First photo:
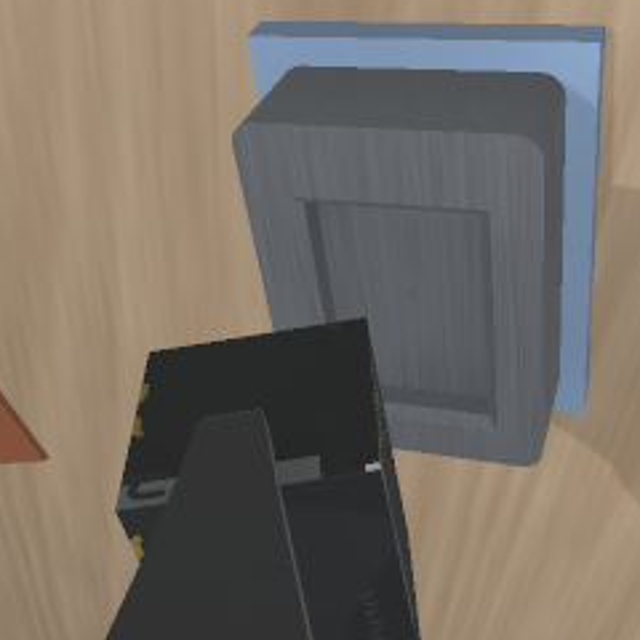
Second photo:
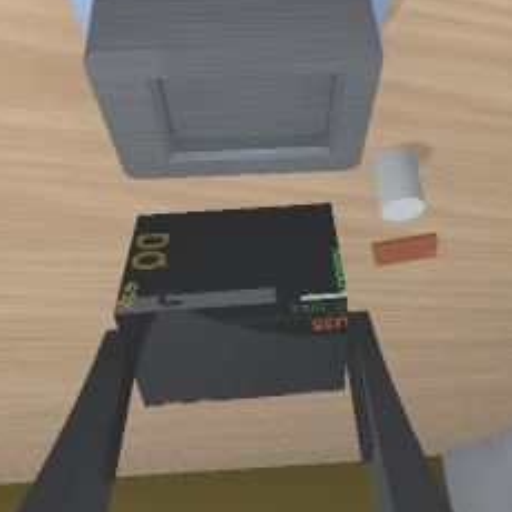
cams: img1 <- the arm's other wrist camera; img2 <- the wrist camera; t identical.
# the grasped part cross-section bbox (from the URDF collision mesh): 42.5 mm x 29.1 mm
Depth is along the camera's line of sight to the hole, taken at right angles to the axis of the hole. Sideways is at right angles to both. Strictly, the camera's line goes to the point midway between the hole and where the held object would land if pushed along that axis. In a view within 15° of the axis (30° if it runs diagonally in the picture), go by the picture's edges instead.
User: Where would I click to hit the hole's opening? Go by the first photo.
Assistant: [398, 321]

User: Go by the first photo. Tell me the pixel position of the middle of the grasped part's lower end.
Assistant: [290, 450]

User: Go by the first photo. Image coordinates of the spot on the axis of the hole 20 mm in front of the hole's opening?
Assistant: [363, 397]

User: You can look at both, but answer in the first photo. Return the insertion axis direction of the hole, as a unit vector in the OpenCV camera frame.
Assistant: [0.28, -0.63, 0.73]

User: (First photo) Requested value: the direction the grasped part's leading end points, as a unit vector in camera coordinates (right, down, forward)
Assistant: [-0.08, -0.60, 0.79]

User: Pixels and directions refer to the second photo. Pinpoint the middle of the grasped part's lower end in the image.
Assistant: [241, 256]

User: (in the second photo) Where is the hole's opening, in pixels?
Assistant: [250, 121]

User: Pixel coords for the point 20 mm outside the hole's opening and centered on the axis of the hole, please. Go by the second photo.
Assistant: [253, 185]

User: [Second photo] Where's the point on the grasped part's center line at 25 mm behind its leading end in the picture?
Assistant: [239, 341]

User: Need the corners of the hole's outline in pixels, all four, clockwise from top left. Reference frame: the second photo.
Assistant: [156, 83], [337, 79], [327, 152], [174, 158]

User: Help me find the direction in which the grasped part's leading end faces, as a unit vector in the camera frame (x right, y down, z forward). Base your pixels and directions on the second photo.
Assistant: [-0.08, -0.60, 0.79]

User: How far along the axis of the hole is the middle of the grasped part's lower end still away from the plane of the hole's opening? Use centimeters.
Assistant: 3.65 cm

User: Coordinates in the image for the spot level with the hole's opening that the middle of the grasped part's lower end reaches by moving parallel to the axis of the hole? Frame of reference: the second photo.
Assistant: [237, 135]

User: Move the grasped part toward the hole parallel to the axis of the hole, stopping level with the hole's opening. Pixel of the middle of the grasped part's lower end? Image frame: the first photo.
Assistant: [366, 302]

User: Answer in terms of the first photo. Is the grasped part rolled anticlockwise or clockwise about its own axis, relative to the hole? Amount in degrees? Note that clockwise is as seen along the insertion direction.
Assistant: anticlockwise, 3 deg

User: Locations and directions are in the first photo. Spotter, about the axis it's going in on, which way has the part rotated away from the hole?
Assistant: Counterclockwise

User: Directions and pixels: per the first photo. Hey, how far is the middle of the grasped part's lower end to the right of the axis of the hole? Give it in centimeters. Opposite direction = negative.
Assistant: -0.65

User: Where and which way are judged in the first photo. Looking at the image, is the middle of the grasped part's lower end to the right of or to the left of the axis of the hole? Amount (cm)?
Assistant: left, 0.65 cm

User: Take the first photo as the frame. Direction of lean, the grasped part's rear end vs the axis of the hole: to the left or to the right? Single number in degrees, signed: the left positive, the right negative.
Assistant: -18

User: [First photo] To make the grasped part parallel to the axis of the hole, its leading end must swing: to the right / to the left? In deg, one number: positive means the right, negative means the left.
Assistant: 18

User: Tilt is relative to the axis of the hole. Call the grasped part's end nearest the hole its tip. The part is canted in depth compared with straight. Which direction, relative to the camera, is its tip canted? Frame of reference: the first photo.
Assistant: Away from the camera

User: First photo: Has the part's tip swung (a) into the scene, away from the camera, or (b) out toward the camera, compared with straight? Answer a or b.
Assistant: a
